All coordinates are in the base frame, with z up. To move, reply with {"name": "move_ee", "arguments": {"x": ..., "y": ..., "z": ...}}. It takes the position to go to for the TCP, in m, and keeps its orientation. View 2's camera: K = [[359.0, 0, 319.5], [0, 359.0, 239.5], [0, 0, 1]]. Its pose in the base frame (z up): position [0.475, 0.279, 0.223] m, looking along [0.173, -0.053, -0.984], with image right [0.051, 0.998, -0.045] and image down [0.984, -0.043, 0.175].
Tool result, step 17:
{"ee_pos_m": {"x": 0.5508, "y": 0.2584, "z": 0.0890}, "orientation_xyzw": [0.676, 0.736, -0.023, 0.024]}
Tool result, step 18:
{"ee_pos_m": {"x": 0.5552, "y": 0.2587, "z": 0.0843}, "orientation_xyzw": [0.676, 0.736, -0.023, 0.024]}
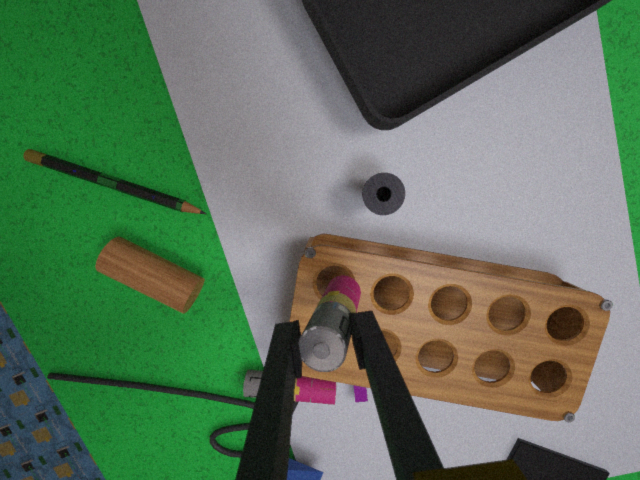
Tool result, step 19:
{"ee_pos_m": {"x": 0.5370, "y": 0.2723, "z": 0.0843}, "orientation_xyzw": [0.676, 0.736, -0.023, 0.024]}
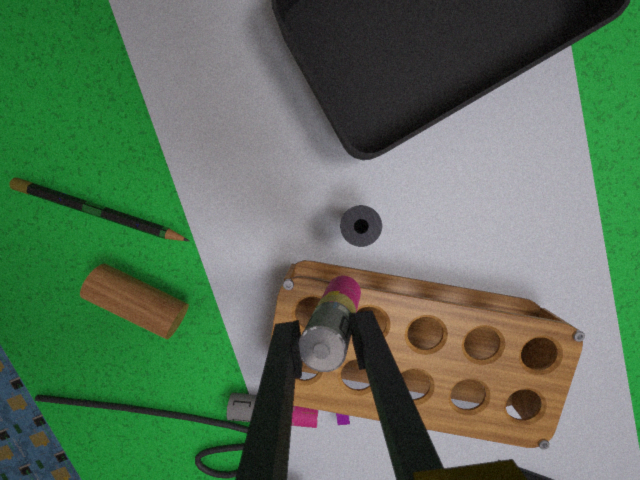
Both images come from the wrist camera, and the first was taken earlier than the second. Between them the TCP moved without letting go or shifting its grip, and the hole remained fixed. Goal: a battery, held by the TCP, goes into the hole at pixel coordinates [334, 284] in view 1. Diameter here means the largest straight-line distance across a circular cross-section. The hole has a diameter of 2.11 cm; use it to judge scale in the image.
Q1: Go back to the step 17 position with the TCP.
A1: {"name": "move_ee", "arguments": {"x": 0.5508, "y": 0.2584, "z": 0.0890}}

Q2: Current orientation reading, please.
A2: [0.676, 0.736, -0.023, 0.024]

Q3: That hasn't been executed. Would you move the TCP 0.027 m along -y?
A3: {"name": "move_ee", "arguments": {"x": 0.5370, "y": 0.2453, "z": 0.0843}}
